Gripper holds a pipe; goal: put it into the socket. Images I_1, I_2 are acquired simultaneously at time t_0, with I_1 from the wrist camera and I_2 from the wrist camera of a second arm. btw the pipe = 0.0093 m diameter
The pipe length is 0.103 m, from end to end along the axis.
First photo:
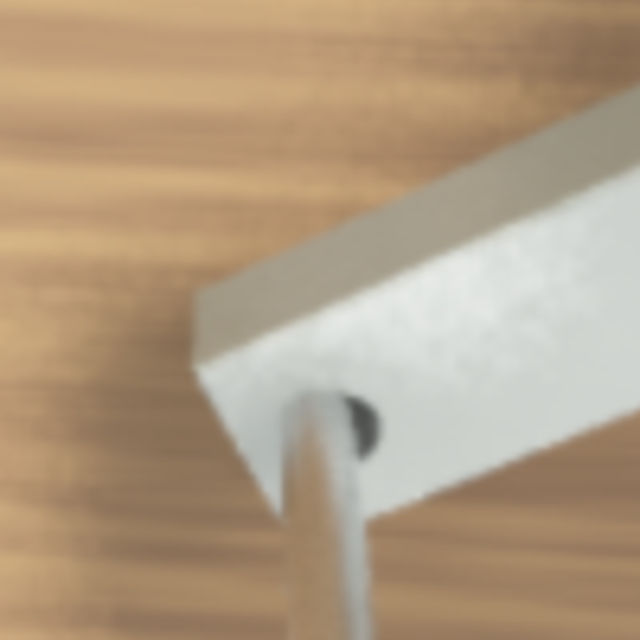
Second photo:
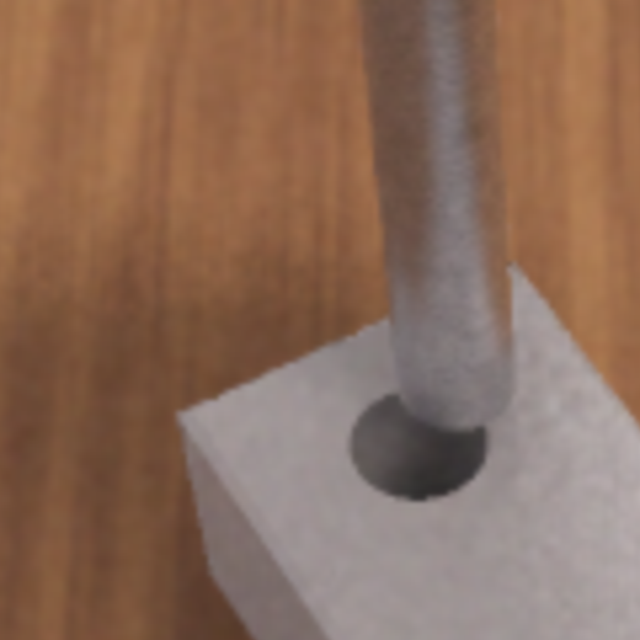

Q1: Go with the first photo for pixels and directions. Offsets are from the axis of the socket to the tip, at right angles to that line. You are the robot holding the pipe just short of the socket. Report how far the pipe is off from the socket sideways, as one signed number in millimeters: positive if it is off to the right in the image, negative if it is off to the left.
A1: -2.9 mm
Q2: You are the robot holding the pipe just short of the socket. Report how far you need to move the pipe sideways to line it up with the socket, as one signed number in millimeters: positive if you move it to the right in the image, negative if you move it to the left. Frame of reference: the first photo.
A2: +2.9 mm
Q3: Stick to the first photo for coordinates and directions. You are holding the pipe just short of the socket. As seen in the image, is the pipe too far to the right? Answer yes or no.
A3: No
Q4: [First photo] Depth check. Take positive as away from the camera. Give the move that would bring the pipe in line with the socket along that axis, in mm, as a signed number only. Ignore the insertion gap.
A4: +3.6
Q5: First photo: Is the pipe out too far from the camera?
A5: No
